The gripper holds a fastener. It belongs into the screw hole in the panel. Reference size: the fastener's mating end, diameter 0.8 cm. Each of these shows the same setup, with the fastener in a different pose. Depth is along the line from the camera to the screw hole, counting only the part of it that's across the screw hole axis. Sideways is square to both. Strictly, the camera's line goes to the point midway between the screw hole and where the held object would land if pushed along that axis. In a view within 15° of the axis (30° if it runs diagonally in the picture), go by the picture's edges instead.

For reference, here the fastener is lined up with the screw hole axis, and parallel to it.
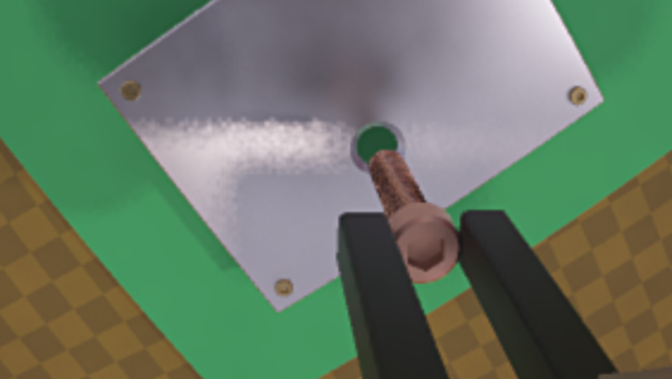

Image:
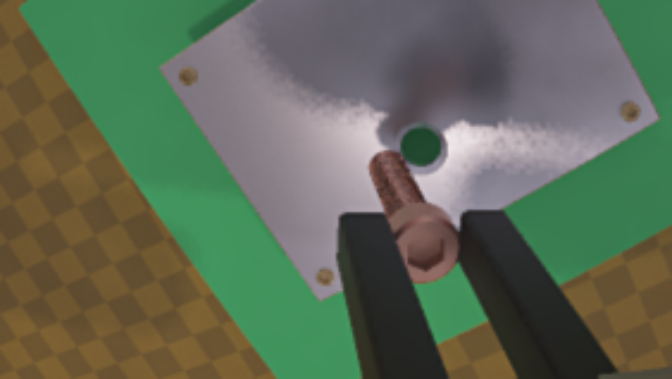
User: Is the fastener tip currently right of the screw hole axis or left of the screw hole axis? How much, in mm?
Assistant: left, 6.4 mm
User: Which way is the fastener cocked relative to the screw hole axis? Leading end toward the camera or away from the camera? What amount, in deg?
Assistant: away, 2.4°
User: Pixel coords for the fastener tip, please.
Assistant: x=386, y=166

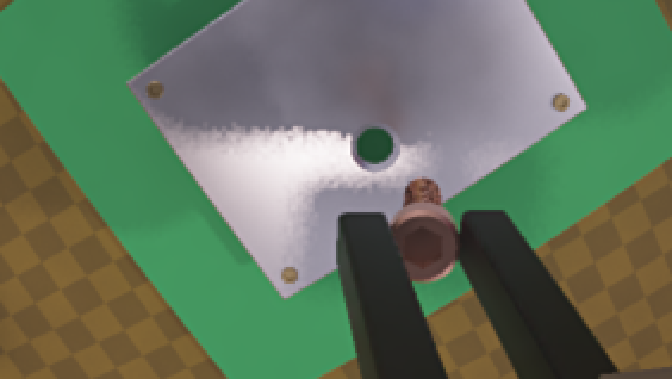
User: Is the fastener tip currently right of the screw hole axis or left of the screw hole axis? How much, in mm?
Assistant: right, 6.8 mm
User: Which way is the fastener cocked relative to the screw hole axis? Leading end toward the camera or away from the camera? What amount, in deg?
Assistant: away, 8.4°
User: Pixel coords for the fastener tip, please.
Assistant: x=422, y=195

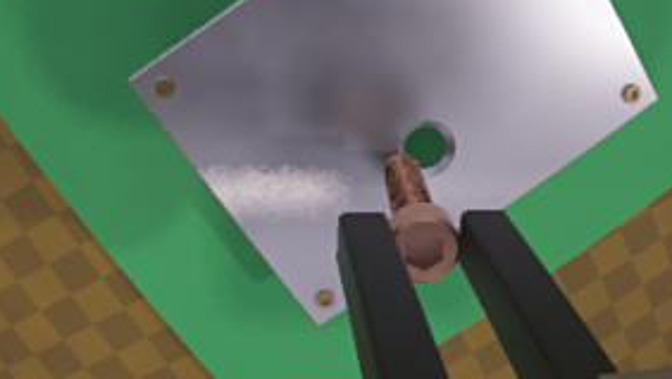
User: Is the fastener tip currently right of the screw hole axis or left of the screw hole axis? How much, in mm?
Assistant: left, 5.3 mm
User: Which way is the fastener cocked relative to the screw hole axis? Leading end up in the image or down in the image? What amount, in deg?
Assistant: down, 0.3°
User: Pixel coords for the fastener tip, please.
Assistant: x=401, y=171

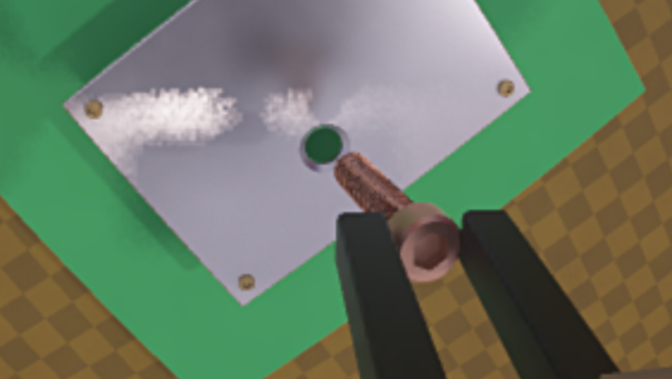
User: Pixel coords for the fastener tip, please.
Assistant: x=350, y=168

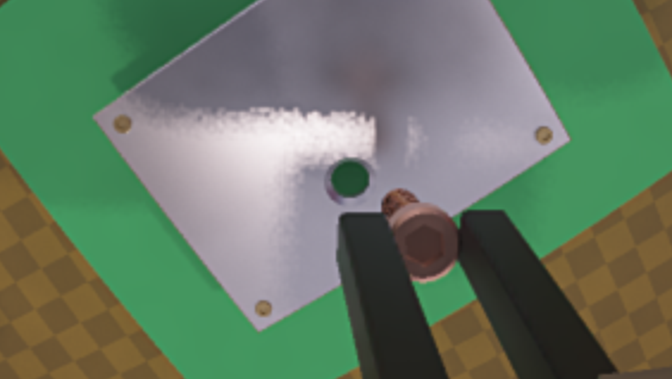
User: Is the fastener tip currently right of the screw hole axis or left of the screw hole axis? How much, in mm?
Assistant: right, 9.3 mm
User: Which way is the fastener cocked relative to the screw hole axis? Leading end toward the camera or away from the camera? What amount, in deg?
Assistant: away, 12.4°
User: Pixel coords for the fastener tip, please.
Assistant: x=399, y=206

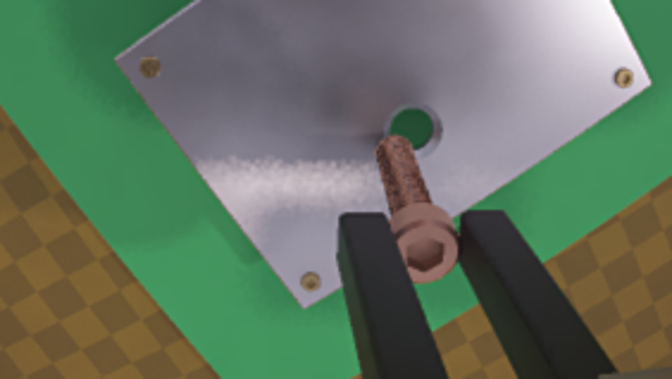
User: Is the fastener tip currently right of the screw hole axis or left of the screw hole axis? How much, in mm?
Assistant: left, 5.4 mm
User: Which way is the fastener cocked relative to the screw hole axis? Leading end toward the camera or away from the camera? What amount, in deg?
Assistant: toward, 5.5°
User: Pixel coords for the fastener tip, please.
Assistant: x=393, y=151

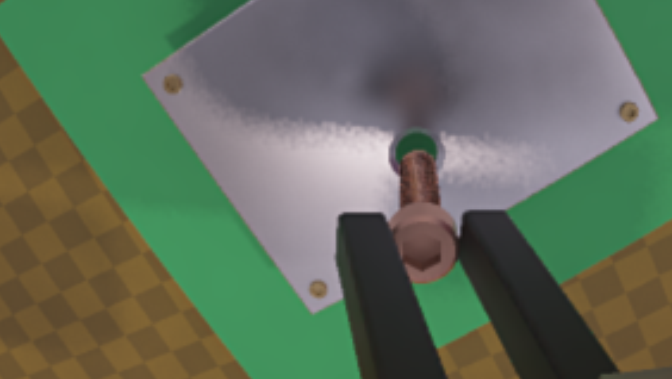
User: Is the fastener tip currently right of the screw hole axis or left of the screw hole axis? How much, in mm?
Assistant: right, 0.2 mm
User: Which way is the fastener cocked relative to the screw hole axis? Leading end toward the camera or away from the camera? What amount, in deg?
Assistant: away, 0.1°
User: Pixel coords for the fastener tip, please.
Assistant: x=418, y=168
